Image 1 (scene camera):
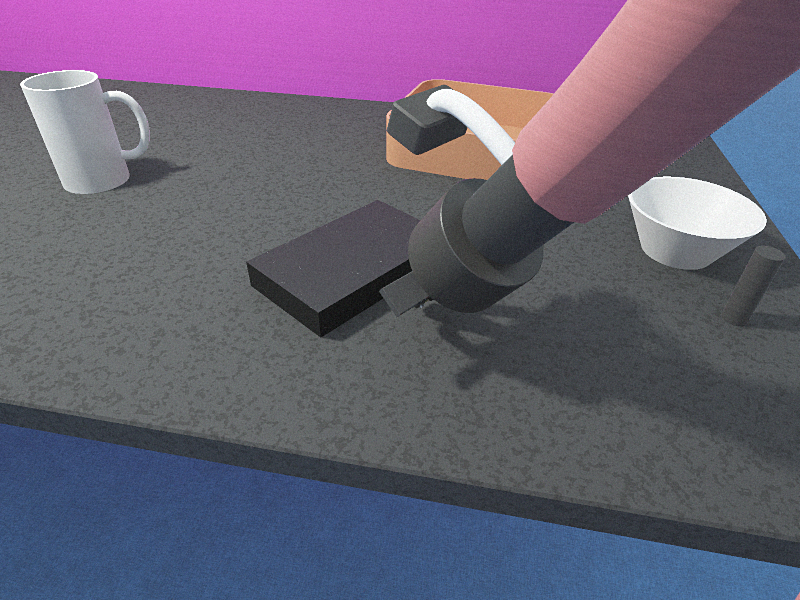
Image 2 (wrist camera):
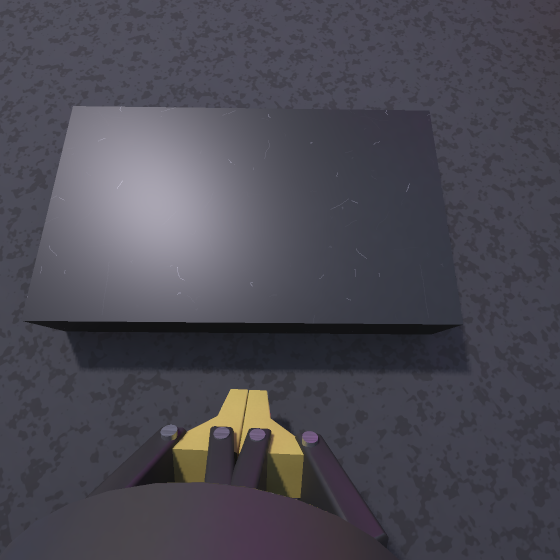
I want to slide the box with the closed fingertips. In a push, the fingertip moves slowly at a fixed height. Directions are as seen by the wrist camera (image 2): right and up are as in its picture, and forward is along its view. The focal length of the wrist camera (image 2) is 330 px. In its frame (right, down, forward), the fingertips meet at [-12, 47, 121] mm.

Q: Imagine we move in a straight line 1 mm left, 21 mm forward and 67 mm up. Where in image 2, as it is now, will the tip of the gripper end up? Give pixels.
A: [251, 232]

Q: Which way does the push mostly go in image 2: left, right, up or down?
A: up

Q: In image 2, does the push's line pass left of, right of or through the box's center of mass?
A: Through it

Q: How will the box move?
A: It slides along with almost no turn.

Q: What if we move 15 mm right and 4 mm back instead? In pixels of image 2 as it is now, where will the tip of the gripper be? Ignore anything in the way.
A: [288, 412]
